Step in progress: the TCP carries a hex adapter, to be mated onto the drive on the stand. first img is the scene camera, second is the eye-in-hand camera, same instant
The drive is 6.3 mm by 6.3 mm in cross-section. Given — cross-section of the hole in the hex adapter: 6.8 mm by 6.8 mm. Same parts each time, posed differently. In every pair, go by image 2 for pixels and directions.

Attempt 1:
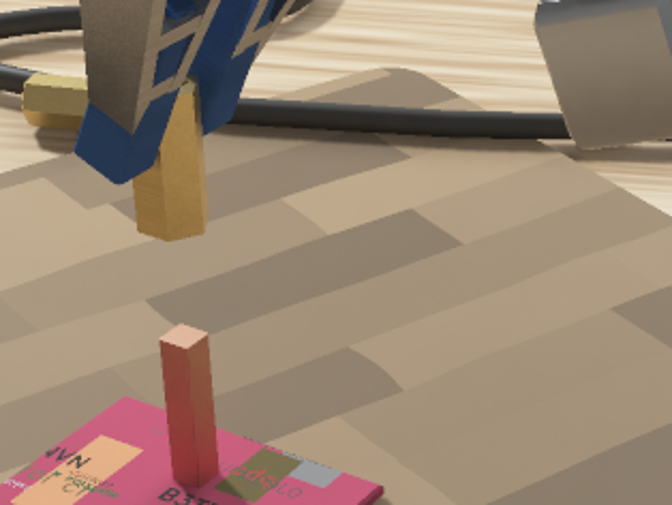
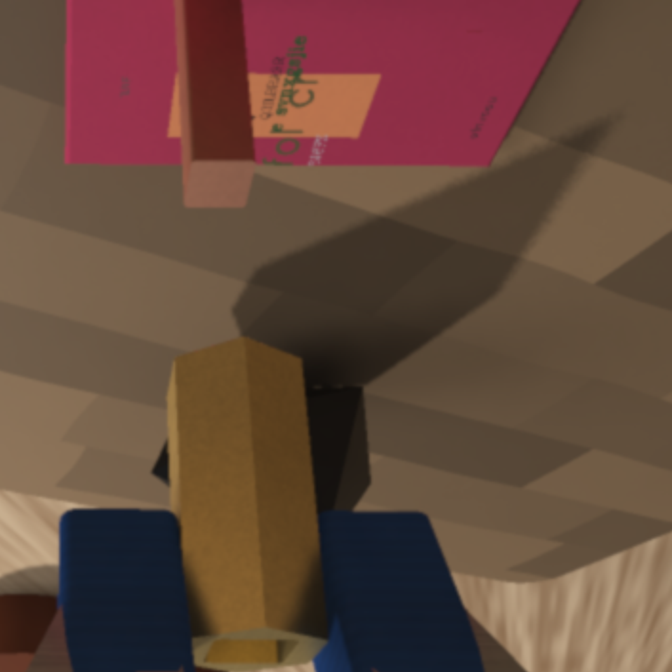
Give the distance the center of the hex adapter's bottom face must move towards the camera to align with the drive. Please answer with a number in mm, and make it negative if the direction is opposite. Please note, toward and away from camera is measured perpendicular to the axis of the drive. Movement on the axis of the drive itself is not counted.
0.0
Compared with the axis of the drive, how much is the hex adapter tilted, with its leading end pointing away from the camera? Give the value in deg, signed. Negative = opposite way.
0.0
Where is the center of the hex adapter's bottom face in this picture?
(231, 375)

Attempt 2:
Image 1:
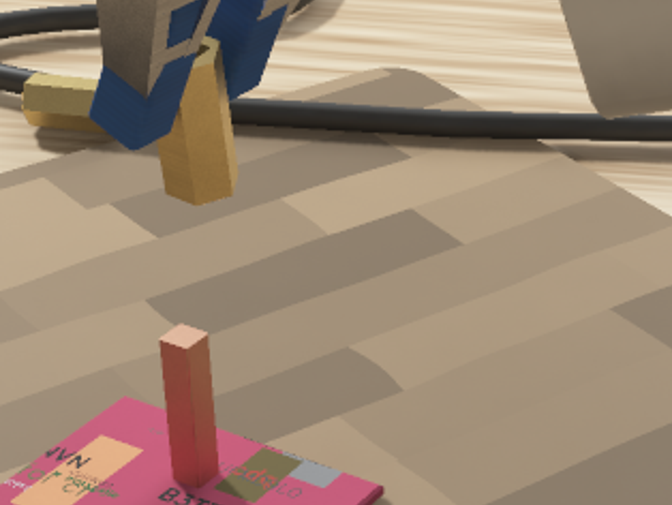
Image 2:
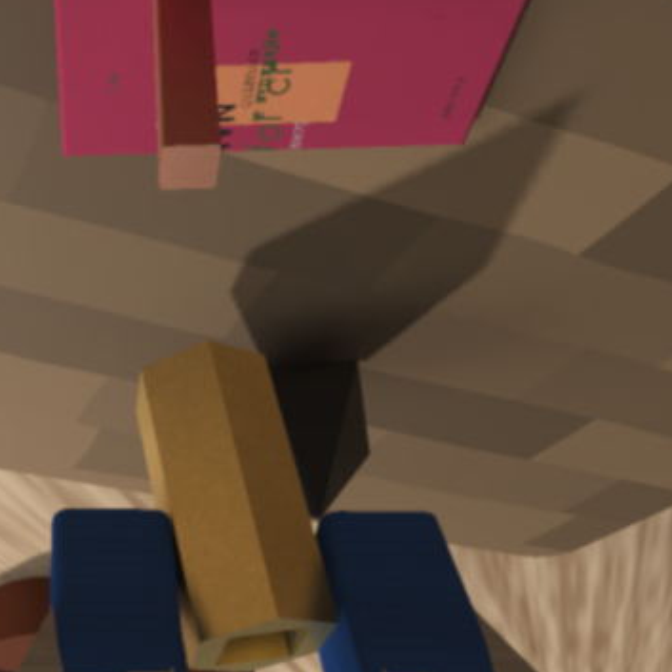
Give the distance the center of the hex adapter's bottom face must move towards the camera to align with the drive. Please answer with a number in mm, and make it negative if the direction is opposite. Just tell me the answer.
-6.2
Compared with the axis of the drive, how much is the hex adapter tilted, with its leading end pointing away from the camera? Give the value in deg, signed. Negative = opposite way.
+1.5
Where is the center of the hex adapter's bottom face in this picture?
(197, 381)

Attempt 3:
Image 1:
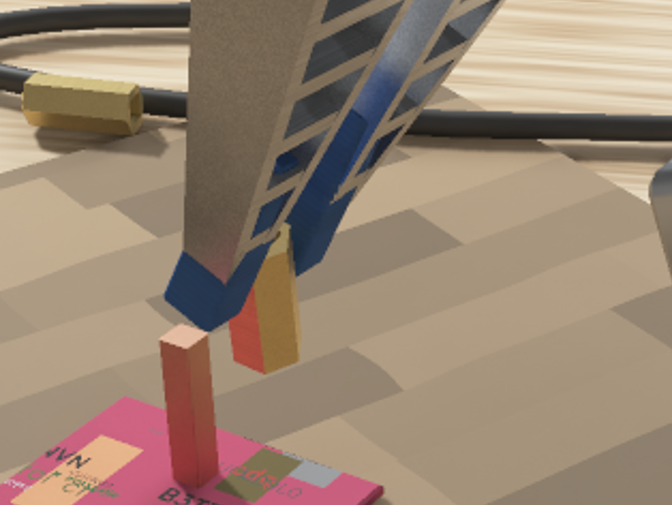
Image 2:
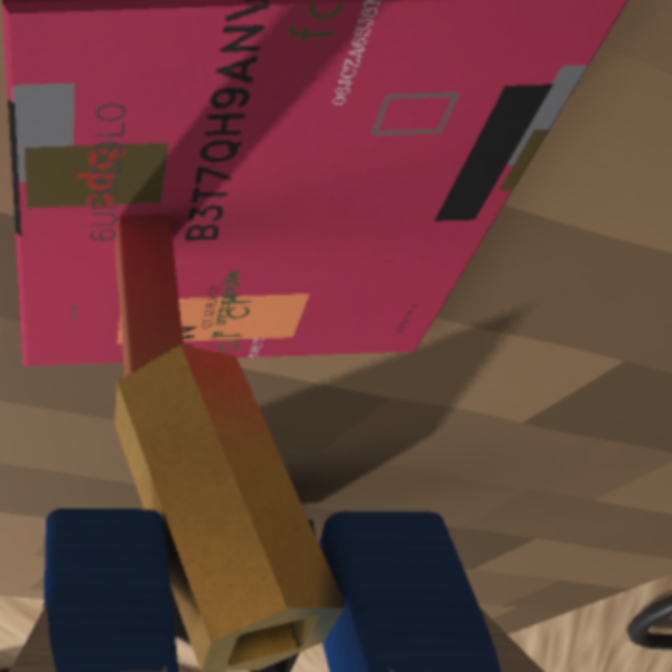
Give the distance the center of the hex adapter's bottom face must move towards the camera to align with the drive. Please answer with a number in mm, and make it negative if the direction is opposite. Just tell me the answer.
-17.7
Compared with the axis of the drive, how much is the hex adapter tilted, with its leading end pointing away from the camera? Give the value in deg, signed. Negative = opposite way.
+4.4
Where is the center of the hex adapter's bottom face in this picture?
(172, 388)

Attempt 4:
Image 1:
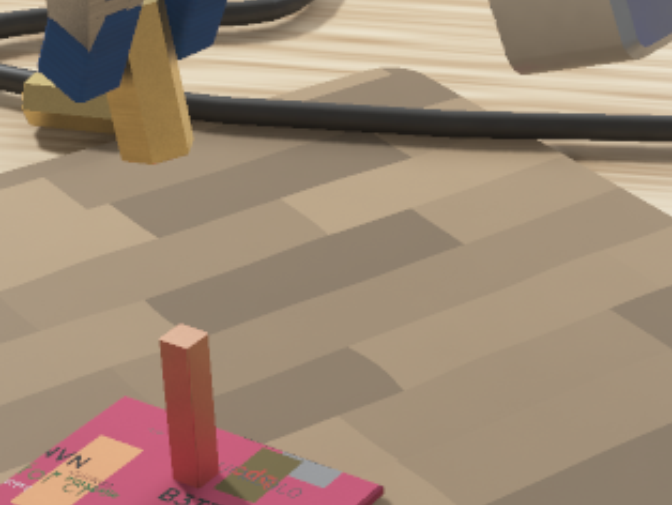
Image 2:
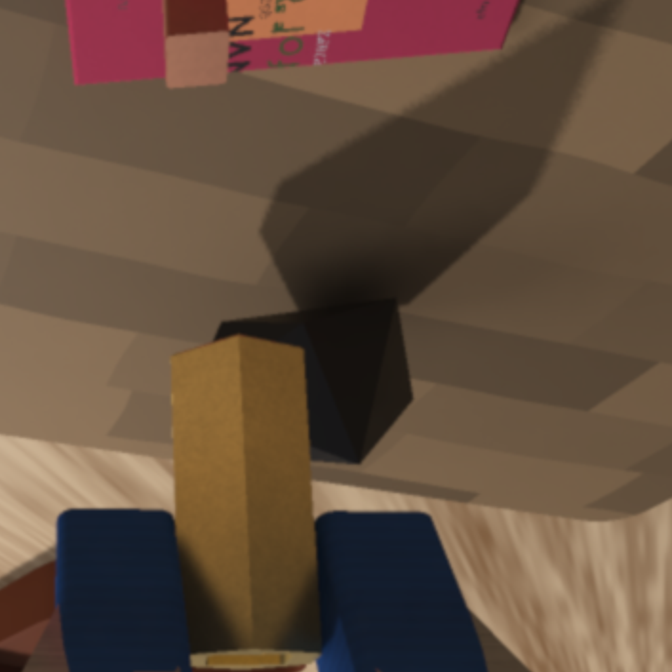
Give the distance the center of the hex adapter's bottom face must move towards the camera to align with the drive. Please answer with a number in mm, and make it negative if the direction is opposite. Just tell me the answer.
+0.5
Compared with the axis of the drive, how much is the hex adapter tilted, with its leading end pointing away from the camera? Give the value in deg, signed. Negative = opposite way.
-9.0
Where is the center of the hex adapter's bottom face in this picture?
(234, 365)
